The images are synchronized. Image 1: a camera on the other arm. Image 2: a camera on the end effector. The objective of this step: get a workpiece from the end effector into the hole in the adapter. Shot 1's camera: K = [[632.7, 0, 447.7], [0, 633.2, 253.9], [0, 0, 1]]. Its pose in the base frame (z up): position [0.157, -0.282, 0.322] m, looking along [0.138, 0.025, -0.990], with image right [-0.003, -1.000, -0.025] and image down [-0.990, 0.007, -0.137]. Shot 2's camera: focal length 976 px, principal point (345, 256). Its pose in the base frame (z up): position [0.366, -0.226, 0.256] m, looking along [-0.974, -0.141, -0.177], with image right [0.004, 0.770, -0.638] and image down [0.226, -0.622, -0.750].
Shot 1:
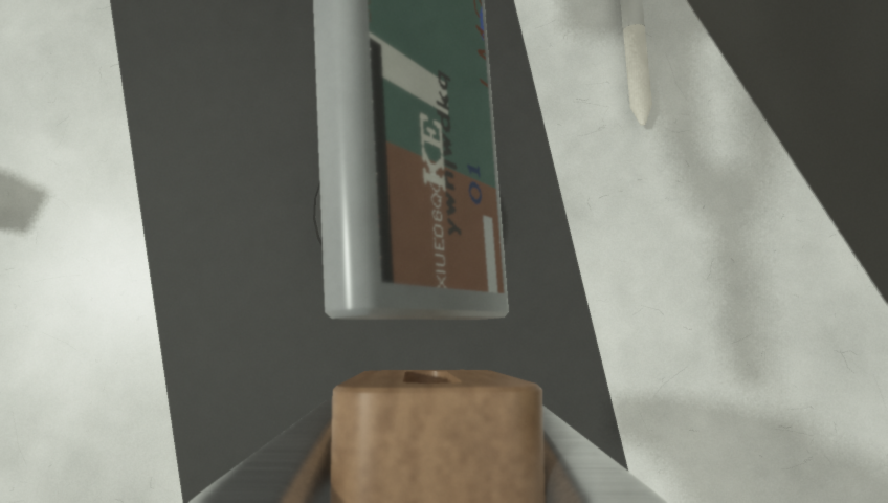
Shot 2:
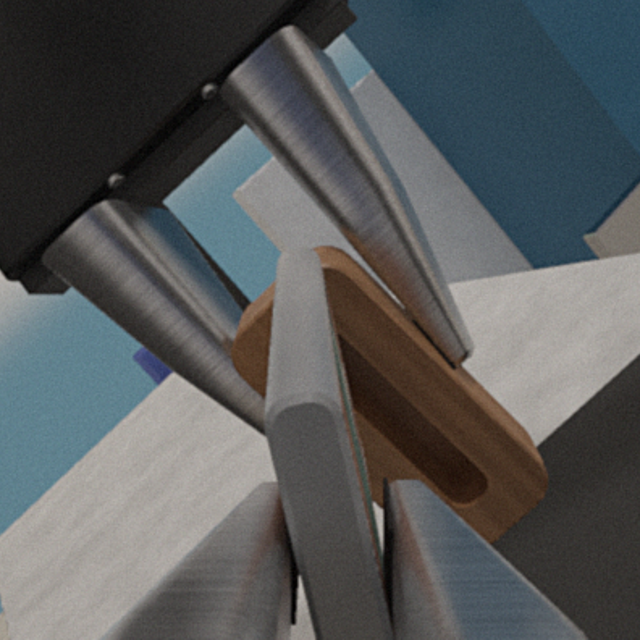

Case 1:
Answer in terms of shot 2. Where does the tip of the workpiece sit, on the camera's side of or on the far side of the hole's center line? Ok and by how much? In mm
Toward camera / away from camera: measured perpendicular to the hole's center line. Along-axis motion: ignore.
Camera's side, 19 mm
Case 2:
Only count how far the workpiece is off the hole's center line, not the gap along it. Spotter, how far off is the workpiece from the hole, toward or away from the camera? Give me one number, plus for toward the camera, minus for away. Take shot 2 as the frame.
+19 mm
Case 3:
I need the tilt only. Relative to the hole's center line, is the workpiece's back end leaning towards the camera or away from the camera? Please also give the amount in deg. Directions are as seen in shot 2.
Towards, 2°
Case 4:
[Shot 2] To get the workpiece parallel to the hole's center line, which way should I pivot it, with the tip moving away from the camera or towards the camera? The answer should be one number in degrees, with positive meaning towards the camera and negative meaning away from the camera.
2
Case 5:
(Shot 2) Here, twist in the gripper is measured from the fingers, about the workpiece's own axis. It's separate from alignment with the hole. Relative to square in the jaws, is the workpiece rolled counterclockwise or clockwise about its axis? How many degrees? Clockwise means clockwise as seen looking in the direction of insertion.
Counterclockwise, 12°
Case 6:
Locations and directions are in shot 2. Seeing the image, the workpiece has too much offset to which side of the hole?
The left
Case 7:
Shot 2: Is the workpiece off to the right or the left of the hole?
It's off to the left.
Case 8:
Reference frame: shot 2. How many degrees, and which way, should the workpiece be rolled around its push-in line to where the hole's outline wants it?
32° counterclockwise.
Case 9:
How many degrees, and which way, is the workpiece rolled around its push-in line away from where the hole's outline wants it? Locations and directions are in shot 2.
32° clockwise.
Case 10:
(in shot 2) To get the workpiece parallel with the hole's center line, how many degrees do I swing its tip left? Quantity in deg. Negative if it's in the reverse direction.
-3
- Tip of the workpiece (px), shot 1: (433, 317)
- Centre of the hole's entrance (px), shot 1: (428, 376)
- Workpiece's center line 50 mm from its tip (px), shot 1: (417, 67)
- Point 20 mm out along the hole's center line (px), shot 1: (429, 287)
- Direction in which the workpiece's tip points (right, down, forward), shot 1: [0.06, 0.99, -0.14]
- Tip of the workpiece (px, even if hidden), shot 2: (322, 368)
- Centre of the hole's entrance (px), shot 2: (396, 421)
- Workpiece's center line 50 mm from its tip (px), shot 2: (331, 456)
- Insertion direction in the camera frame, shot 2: [-0.01, -0.23, 0.97]
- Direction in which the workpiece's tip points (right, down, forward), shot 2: [-0.05, -0.19, 0.98]
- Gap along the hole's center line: 12 mm
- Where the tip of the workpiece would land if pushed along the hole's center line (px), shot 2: (323, 350)
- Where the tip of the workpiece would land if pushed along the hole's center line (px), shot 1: (433, 382)
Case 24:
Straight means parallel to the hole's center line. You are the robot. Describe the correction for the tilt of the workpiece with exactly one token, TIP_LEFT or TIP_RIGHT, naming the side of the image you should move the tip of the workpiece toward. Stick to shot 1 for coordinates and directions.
TIP_LEFT
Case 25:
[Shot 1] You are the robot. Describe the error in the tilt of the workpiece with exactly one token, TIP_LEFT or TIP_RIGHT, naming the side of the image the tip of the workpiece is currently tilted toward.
TIP_RIGHT
